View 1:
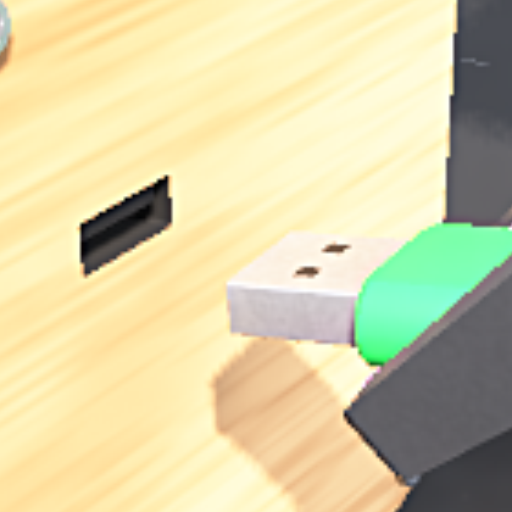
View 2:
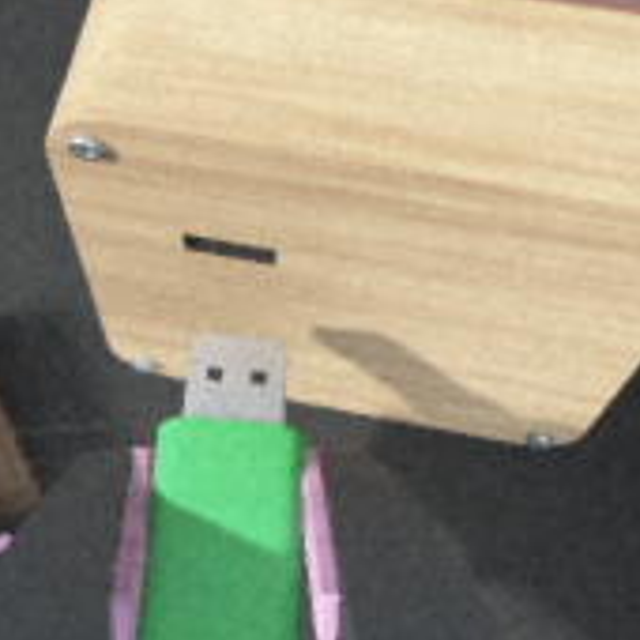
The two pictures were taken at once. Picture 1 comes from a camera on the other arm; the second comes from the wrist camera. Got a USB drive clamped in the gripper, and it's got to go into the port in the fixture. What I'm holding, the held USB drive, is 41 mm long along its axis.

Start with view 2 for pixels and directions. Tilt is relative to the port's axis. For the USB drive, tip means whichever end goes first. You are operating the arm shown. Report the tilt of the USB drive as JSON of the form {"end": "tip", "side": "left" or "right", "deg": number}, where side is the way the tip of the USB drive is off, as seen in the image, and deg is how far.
{"end": "tip", "side": "left", "deg": 7}

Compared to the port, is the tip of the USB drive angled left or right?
Left.

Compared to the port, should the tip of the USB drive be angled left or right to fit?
Right.

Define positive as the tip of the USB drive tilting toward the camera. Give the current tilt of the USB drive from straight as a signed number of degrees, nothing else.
-7

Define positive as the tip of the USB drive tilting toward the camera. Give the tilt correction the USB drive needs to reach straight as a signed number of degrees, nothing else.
7

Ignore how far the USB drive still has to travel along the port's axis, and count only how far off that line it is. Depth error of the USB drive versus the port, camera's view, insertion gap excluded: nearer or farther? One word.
farther

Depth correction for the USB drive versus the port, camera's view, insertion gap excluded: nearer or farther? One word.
nearer

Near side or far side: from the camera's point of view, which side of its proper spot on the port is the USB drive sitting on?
Far side

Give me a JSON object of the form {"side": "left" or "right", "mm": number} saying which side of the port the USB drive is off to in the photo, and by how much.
{"side": "right", "mm": 3.9}

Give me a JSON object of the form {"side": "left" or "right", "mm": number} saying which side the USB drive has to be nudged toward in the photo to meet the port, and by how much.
{"side": "left", "mm": 3.9}
